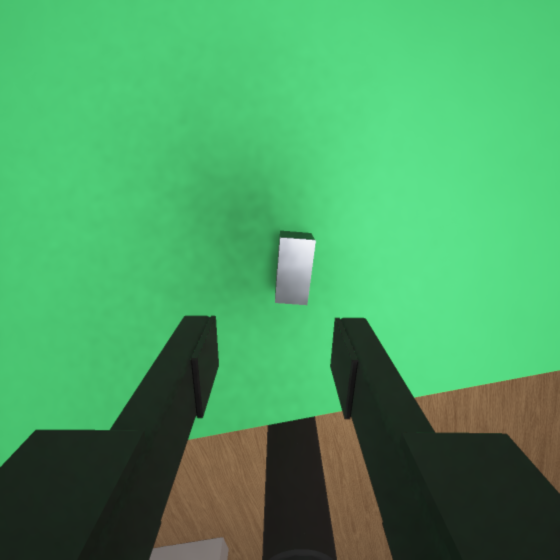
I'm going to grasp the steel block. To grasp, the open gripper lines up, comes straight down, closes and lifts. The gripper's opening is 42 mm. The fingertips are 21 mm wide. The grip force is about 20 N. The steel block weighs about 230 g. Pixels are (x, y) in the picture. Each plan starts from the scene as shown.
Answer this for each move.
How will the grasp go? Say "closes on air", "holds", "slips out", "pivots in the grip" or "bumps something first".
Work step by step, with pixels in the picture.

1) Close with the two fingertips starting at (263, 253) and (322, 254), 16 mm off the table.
Way in: clear.
The fingers overlap it by 10 mm from their tips.
Width at the pads: 23 mm
Once gripped, the pads press on it head-on.
Weight: about 230 g
Center of mass: (293, 267), 11 mm horizontally from the middle of where it's gripped
The pads can hold that.
Answer: holds

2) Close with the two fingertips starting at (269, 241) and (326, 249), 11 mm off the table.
Way in: clear.
The fingers overlap it by 15 mm from their tips.
Width at the pads: 22 mm
Once gripped, the pads press on it head-on.
Weight: about 230 g
Center of mass: (293, 267), 17 mm horizontally from the middle of where it's gripped
The pads can hold that.
Answer: holds

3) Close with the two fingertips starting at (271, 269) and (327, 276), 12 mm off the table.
Way in: clear.
The fingers overlap it by 14 mm from their tips.
Width at the pads: 23 mm
Once gripped, the pads press on it head-on.
Weight: about 230 g
Center of mass: (293, 267), 4 mm horizontally from the middle of where it's gripped
The pads can hold that.
Answer: holds

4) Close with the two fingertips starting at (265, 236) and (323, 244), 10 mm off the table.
Way in: clear.
The fingers overlap it by 16 mm from their tips.
Width at the pads: 23 mm
Once gripped, the pads press on it head-on.
Weight: about 230 g
Center of mass: (293, 267), 19 mm horizontally from the middle of where it's gripped
The pads can hold that.
Answer: holds

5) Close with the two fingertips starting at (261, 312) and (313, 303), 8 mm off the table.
Way in: clear.
The fingers overlap it by 18 mm from their tips.
They meet a corner or a slope.
That's too steep for friction to hold.
Answer: slips out

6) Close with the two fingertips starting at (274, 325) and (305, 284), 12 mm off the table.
Way in: a finger hits the steel block at (296, 282).
Answer: bumps something first
